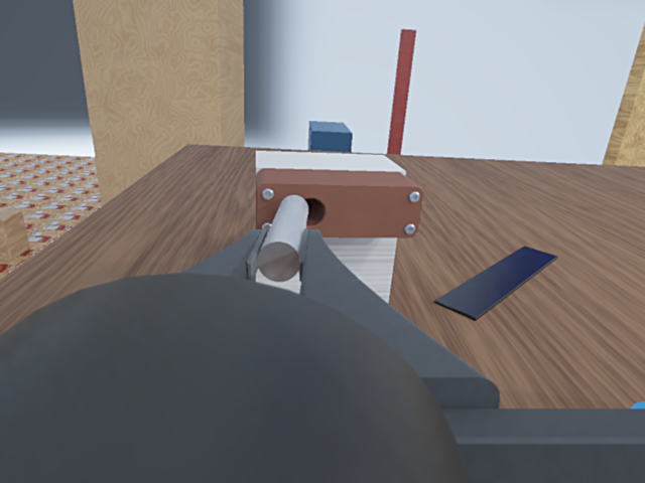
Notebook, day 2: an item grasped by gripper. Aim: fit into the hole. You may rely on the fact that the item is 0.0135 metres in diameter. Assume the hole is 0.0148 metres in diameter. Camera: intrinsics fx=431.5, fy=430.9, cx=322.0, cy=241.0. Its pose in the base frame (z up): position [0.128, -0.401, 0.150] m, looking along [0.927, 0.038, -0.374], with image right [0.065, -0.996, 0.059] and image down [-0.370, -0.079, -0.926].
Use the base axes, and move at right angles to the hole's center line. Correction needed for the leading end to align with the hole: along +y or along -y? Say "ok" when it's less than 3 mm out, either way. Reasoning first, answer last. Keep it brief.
Move right ≈ 7.2 mm, along [0.19, -0.93, 0.32]
Move farther from the camera ≈ 7.9 mm, along [0.07, -0.32, -0.95]
y: 7.2 × -0.93 + 7.9 × -0.32 = -9.2 mm
So: -y
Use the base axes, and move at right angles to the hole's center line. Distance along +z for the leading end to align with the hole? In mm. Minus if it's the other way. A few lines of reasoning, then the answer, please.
Move right ≈ 7.2 mm, along [0.19, -0.93, 0.32]
Move farther from the camera ≈ 7.9 mm, along [0.07, -0.32, -0.95]
z: 7.2 × 0.32 + 7.9 × -0.95 = -5.2 mm
So: -5.2
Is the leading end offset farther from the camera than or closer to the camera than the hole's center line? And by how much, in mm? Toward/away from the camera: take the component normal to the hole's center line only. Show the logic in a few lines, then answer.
Leading end at [294, 209], hole at [310, 213]
Gap along the axis ≈ 9.8 mm
Pushed straight in, it lands at [292, 203]
Its miss has a component of 14.9 px closer to the camera
Scale that way ≈ 1.89 px/mm
Offset = 14.9 / 1.89 = 7.9 mm
So: Closer, 7.9 mm
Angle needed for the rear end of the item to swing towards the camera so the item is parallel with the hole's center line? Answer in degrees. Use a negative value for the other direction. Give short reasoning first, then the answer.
Leading end at [294, 209]
50 mm back along its center line: [285, 239]
If it were straight, that would be at [304, 250]
The difference has a component of 15.9 px closer to the camera
At about 2.49 px/mm, that's 15.9 / 2.49 = 6.4 mm
Its rear end leans asin(6.4 / 50) = 7° that way, so its leading end points farther from the camera
So: -7
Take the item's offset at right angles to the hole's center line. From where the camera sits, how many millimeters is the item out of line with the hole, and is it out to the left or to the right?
7.2 mm, to the left
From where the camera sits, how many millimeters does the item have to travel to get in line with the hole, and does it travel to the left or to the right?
7.2 mm, to the right
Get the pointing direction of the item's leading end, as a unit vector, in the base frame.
[0.99, 0.06, -0.09]
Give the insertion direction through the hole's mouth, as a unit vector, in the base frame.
[0.98, 0.20, 0.00]
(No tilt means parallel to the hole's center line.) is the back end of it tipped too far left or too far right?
left
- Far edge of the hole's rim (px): [314, 225]
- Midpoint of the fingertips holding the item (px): [285, 236]
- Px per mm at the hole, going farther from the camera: 1.9
